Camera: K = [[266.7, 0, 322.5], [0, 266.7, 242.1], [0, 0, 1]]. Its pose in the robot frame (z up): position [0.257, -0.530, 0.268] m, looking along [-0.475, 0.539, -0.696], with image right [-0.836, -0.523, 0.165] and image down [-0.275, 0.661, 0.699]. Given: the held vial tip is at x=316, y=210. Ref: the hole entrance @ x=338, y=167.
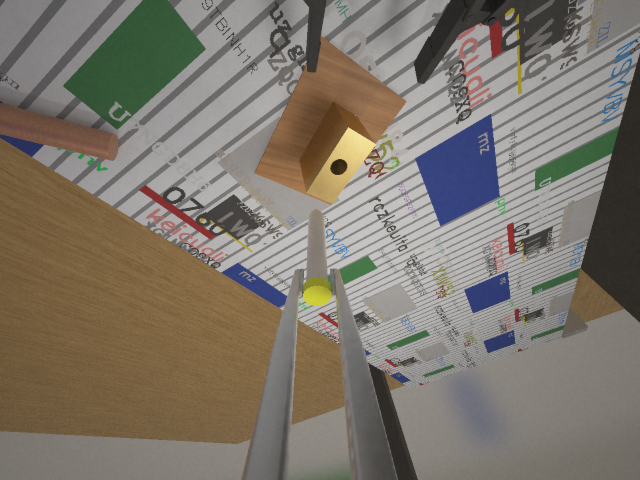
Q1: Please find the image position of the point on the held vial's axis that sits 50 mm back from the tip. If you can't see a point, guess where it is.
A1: x=316, y=242

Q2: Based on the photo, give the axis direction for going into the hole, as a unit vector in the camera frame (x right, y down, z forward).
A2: [-0.17, -0.70, 0.70]

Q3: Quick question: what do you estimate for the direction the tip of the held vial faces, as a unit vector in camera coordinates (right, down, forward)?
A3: [-0.03, -0.58, 0.82]

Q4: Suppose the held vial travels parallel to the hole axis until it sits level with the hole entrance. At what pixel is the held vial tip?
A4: x=314, y=201

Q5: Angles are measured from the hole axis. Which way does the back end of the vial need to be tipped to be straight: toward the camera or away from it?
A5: The back end needs to be tipped away from the camera.

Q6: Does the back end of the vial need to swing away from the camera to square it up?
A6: Yes

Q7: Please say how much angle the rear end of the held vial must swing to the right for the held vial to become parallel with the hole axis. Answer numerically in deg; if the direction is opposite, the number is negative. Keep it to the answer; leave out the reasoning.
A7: 5

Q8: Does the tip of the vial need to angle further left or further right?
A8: Further left

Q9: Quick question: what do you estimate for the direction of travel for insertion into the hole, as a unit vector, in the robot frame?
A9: [0.00, 0.00, -1.00]

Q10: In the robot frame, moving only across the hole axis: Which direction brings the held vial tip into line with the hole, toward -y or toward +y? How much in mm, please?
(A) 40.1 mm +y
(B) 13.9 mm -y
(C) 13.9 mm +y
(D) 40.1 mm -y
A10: D

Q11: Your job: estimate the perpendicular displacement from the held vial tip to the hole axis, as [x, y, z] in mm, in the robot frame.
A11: [-1.3, -40.1, 0.0]

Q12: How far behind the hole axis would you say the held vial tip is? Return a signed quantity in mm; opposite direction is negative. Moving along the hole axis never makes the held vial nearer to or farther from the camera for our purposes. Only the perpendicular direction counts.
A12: 26.2

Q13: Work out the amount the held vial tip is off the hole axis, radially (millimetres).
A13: 40.1 mm
